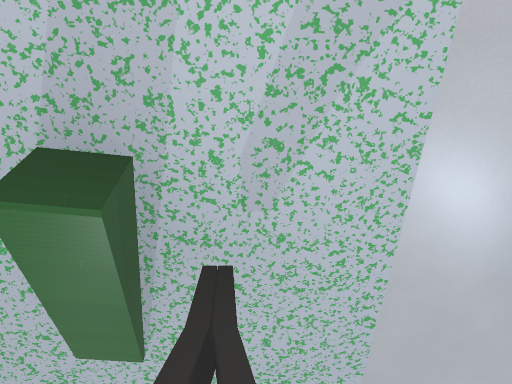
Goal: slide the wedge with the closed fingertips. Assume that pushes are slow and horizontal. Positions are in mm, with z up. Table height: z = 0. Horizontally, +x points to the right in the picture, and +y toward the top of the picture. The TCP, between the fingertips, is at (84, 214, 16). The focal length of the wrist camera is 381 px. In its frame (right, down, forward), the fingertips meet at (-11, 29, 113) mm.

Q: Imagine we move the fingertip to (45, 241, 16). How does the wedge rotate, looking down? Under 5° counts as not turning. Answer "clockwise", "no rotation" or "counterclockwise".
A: counterclockwise

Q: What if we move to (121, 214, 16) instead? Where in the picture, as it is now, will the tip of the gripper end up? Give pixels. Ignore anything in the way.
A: (345, 288)

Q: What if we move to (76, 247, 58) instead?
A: (134, 344)

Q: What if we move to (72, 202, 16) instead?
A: (182, 316)
